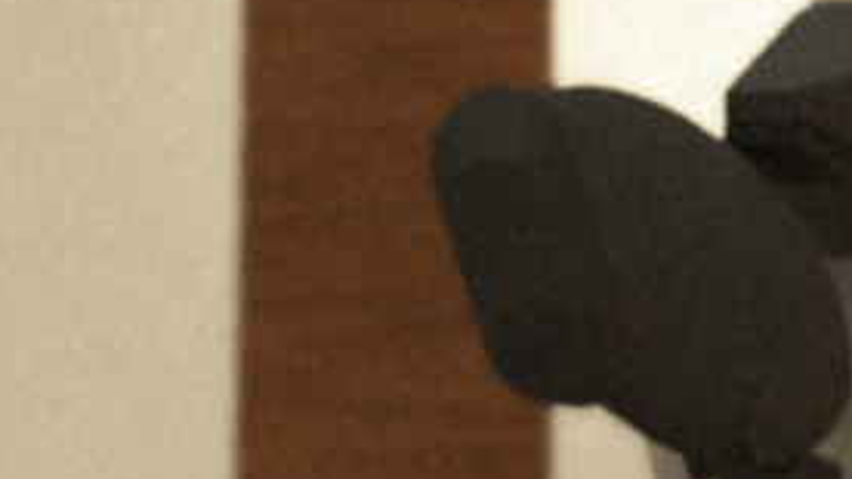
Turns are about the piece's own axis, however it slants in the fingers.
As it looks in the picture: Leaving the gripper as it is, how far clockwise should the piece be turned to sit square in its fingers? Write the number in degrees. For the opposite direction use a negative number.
+20
